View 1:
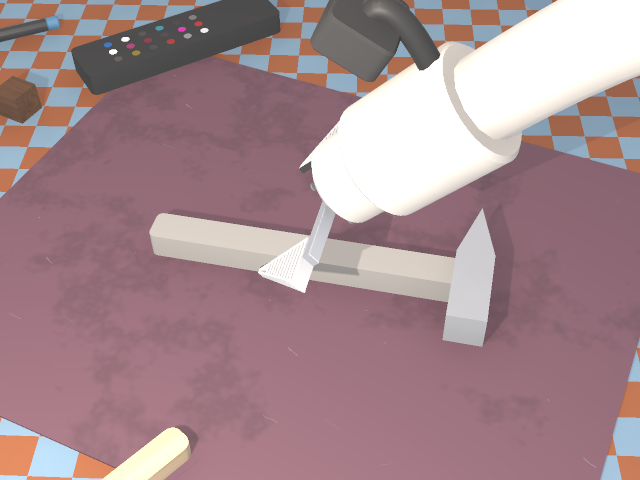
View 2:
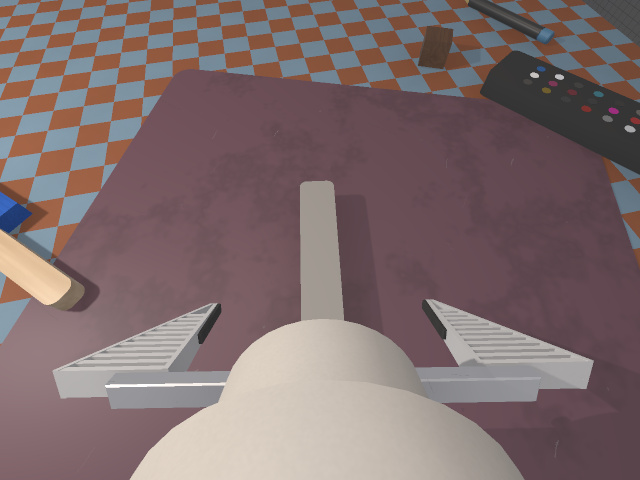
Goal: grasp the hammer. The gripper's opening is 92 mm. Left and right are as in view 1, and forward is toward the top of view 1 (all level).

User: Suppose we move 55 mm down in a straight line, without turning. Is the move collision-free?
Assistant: No.
